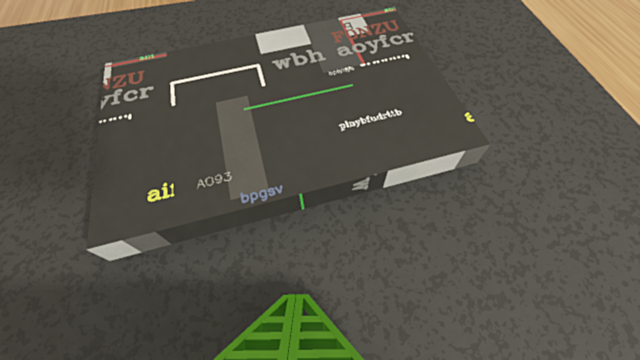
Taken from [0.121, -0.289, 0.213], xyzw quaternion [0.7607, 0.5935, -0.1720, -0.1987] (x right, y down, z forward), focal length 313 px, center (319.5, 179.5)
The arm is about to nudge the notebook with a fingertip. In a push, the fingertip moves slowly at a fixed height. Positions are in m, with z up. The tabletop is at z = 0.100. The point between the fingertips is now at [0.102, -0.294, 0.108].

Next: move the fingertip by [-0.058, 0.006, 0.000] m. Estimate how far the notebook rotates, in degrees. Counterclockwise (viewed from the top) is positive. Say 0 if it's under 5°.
0

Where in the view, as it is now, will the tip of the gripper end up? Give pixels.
[281, 152]

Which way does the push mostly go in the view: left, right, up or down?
up

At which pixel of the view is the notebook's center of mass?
[278, 109]

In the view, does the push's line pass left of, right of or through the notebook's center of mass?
Through it

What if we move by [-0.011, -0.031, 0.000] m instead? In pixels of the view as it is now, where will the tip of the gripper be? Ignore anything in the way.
[195, 288]

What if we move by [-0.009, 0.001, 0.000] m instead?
[295, 271]

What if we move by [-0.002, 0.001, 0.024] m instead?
[288, 274]

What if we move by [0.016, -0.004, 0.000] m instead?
[293, 357]
